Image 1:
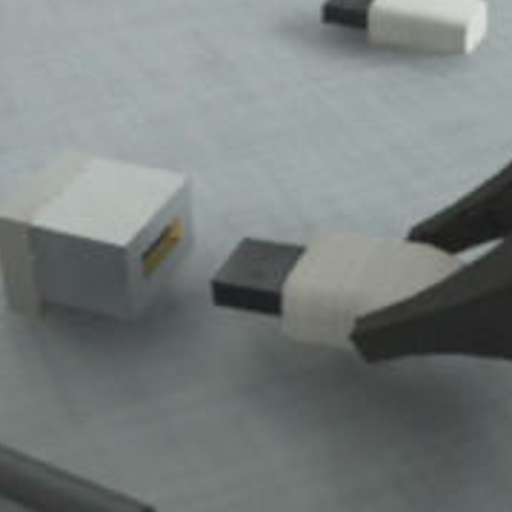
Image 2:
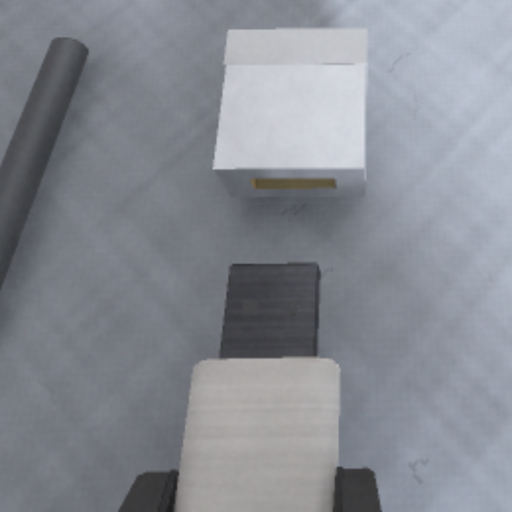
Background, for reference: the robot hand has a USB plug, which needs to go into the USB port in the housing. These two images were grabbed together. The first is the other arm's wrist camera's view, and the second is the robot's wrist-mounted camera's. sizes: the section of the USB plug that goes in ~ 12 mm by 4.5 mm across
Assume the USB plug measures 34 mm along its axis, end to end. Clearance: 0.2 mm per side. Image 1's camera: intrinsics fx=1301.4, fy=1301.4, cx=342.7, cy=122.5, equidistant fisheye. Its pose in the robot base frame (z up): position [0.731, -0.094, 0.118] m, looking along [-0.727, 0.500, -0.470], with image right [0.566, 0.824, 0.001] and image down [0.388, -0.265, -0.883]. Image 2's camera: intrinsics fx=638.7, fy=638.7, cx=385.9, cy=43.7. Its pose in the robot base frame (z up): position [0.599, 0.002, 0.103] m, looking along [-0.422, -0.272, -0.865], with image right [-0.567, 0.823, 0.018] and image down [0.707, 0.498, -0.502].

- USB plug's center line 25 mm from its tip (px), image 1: (391, 296)
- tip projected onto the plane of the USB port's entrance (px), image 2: (282, 183)
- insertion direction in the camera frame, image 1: [-0.94, -0.16, 0.30]

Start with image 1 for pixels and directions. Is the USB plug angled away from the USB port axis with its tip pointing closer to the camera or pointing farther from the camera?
farther

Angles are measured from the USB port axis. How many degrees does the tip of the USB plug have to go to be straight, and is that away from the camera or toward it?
2°, toward the camera
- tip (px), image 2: (276, 267)
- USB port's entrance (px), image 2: (294, 183)
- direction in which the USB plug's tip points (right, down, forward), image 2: [-0.02, -0.83, 0.55]
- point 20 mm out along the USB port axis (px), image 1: (284, 274)
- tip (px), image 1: (228, 270)
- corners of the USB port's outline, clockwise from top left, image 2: (249, 178), (335, 178), (336, 188), (254, 189)
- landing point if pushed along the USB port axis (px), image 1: (156, 254)
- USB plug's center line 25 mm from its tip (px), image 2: (259, 486)
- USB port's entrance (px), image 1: (161, 247)

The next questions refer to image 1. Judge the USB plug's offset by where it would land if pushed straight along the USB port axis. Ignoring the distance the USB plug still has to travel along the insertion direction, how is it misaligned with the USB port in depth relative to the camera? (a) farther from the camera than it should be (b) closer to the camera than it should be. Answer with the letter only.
b

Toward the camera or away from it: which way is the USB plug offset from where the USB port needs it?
Toward
